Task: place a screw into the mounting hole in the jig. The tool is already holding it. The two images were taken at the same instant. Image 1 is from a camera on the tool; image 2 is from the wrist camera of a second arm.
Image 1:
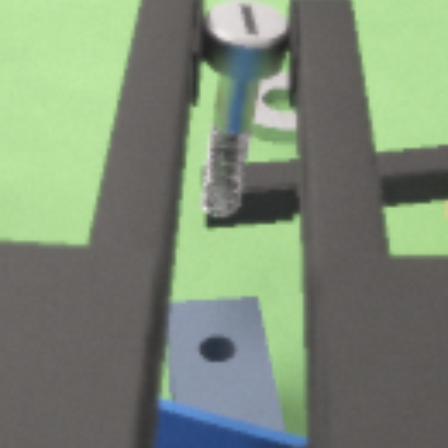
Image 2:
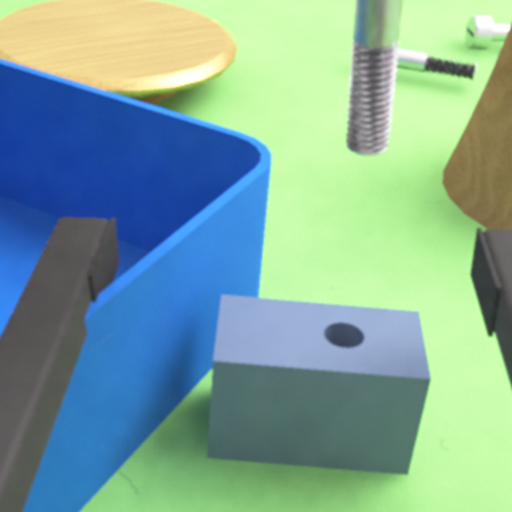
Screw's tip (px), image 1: (219, 205)
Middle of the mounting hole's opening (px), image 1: (217, 349)
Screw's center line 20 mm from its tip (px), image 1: (232, 126)
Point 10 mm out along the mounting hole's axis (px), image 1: (218, 318)
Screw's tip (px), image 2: (366, 145)
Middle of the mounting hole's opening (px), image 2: (344, 335)
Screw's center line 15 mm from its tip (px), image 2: (373, 70)
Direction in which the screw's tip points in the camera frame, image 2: [0.01, 0.77, 0.63]
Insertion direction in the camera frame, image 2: [-0.07, 0.83, 0.56]
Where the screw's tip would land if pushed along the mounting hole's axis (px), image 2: (337, 333)
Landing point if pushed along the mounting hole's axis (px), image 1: (216, 353)
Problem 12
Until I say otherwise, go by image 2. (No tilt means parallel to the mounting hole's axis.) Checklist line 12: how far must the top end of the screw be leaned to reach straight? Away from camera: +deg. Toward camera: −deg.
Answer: 6°
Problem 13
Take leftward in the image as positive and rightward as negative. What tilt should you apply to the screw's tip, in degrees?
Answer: 4°
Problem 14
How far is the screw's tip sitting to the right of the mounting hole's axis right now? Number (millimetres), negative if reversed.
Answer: -1.5
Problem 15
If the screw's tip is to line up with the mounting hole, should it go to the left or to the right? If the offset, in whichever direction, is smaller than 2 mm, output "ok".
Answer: ok
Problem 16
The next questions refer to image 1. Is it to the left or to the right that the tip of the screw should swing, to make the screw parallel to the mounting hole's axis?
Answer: Right
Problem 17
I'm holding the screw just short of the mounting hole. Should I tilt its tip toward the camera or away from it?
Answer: Toward the camera.
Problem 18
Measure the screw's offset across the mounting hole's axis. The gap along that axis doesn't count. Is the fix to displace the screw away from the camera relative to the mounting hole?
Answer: Yes
